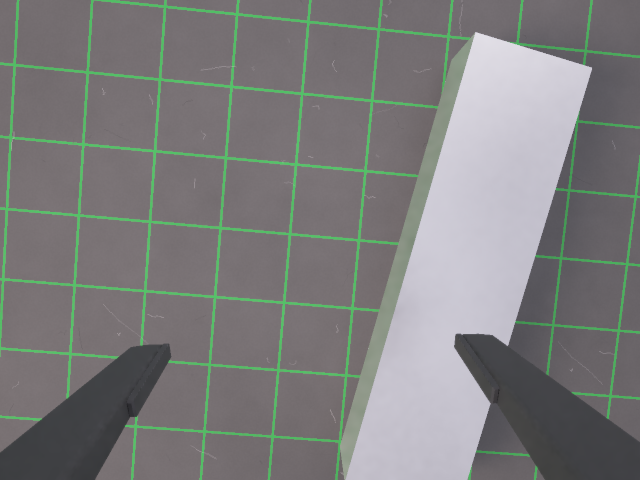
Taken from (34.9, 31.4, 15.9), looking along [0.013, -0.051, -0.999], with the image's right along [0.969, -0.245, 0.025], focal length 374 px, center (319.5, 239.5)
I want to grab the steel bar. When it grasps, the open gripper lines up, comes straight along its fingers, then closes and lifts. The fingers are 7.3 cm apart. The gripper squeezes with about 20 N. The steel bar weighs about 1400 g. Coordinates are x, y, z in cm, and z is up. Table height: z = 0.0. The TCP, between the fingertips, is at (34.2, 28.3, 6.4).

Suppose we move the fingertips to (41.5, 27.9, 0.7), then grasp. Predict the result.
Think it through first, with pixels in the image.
Open fingertips: (396, 267) and (571, 262)
Their height above the table: 0.7 cm
Way in: a finger hits the steel bar at (403, 289).
Answer: A finger hits the steel bar on the way in.
